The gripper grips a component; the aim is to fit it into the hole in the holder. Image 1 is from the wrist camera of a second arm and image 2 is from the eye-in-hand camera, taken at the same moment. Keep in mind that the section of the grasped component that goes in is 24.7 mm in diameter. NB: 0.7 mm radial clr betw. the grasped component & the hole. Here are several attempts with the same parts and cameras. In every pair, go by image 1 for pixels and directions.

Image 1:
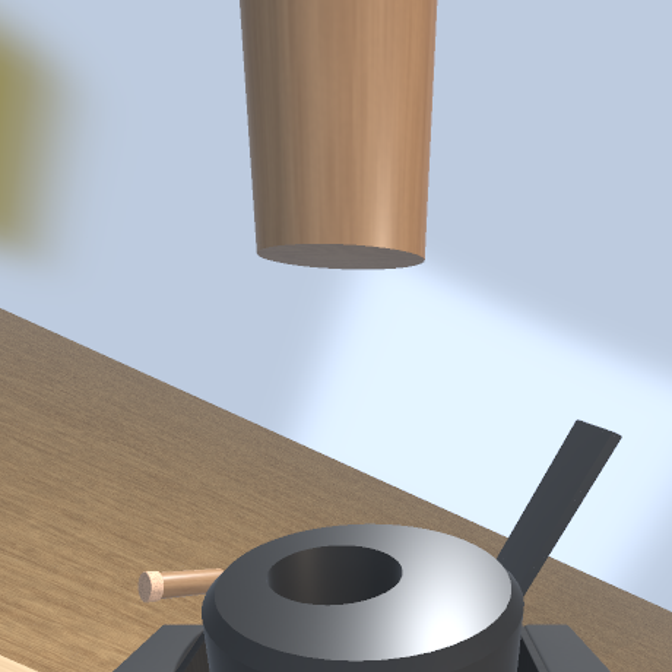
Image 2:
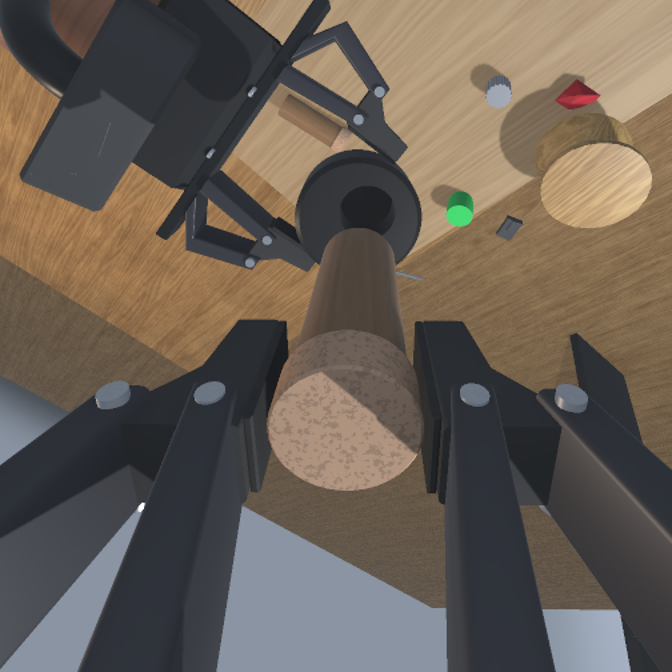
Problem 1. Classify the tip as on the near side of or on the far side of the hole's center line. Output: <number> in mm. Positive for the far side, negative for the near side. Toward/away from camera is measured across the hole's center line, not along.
-4.2
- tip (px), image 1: (342, 258)
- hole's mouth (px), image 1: (335, 571)

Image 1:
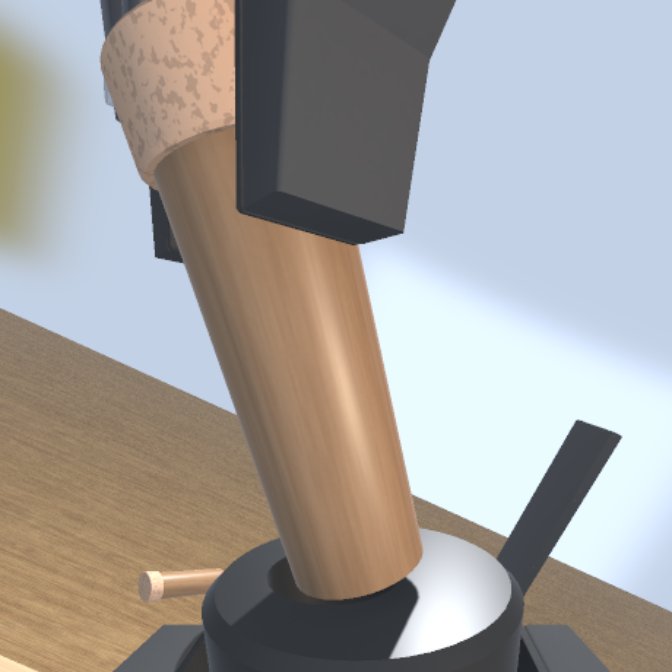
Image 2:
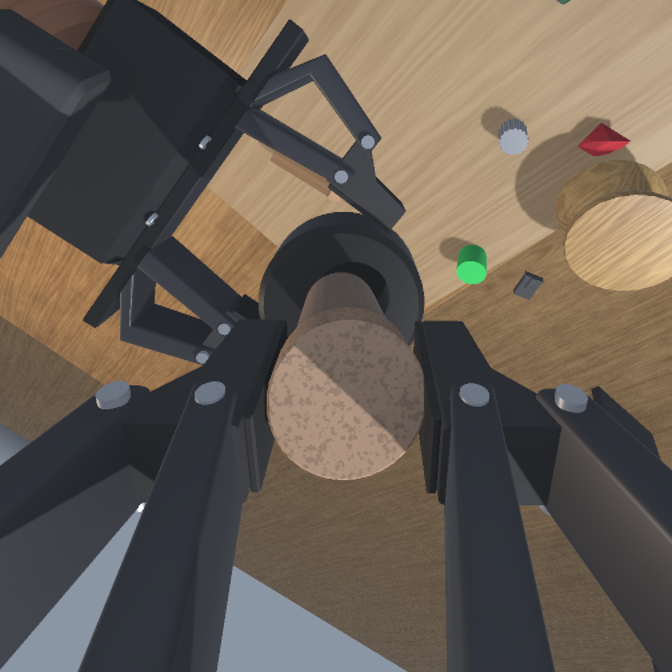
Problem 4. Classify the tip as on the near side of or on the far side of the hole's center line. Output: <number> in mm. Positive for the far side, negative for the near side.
-2.2
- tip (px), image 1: (358, 560)
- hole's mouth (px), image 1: (335, 571)

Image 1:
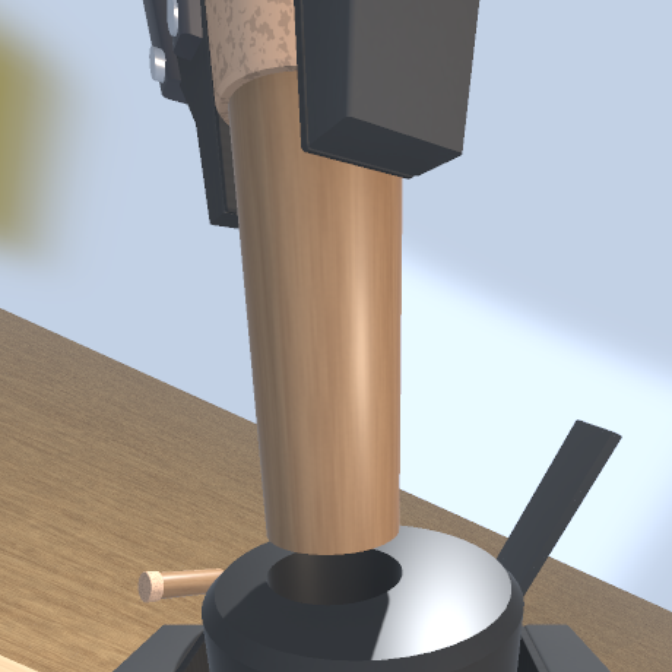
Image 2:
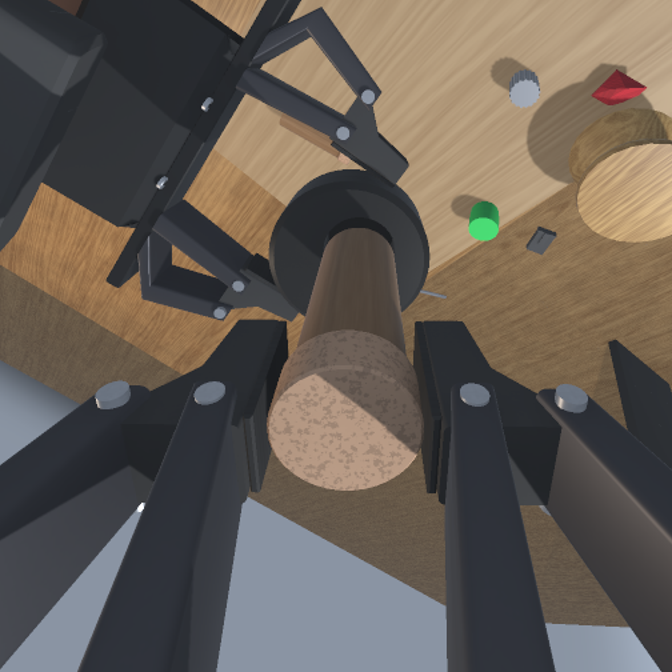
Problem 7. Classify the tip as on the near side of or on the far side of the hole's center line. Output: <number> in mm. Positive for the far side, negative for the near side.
0.0
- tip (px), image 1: (333, 528)
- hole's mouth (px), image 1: (335, 571)
